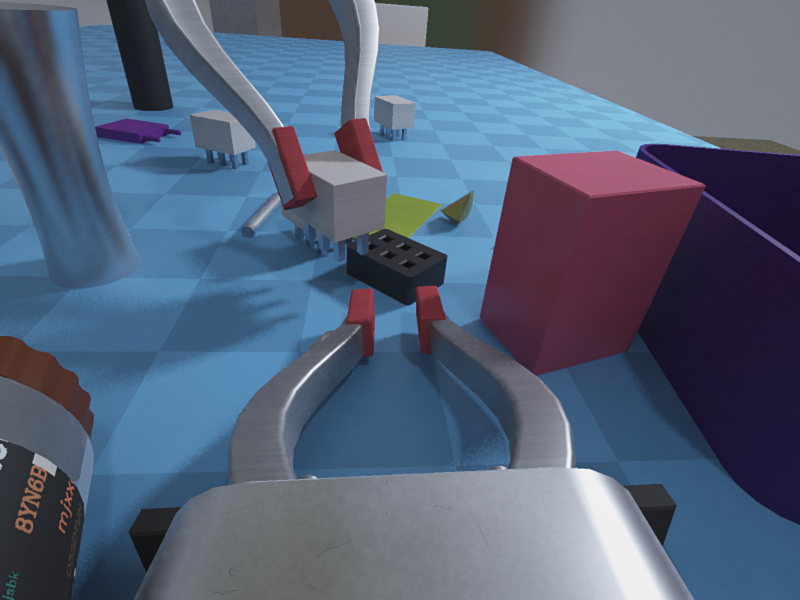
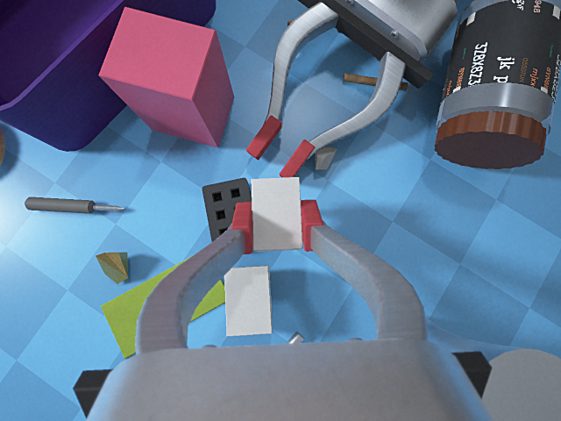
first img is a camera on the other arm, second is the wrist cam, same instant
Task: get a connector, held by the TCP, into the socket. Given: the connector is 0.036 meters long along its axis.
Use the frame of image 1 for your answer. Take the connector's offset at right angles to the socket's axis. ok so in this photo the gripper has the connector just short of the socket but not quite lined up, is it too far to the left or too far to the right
too far to the left

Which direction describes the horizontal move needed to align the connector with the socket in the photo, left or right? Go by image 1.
Right

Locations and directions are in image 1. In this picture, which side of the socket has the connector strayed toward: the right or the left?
It has strayed toward the left.

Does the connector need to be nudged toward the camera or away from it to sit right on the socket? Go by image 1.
Away from it

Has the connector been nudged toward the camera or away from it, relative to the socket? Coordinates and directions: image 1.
Toward it

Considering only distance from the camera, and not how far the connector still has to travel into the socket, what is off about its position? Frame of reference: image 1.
It is too close to the camera

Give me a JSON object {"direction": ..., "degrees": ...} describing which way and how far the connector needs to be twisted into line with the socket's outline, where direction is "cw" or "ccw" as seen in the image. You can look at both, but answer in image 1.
{"direction": "ccw", "degrees": 10}

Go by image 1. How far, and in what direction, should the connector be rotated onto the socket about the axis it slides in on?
10 degrees counterclockwise

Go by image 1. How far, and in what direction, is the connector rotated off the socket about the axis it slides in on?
10 degrees clockwise
